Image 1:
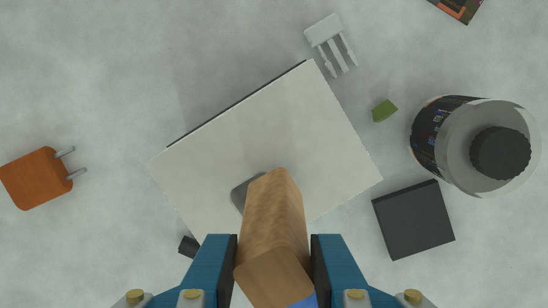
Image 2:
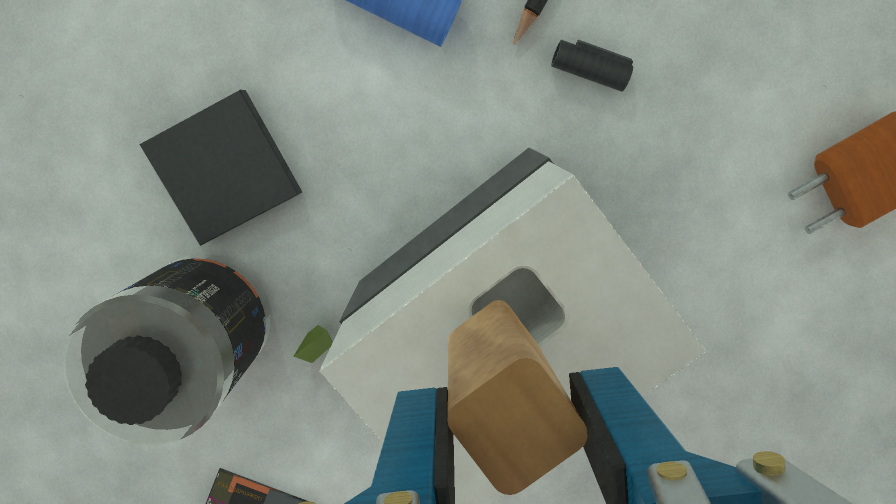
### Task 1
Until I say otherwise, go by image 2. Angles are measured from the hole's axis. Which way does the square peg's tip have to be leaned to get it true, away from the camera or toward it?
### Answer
Toward
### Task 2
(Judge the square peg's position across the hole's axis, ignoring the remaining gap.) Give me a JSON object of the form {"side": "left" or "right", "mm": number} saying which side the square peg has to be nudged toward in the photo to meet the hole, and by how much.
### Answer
{"side": "right", "mm": 10}
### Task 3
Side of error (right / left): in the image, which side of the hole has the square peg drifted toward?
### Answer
Left
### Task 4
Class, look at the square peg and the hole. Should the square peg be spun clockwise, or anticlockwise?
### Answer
anticlockwise
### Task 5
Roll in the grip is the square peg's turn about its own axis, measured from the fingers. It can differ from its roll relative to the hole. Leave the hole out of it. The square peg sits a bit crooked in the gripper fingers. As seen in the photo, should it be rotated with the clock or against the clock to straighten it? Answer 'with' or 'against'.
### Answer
with
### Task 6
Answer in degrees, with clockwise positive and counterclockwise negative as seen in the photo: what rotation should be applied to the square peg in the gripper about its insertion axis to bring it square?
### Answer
+30°
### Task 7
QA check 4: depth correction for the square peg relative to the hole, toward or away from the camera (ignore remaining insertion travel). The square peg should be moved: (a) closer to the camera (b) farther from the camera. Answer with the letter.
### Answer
a
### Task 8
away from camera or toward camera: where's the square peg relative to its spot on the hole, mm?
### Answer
away from camera, 5 mm
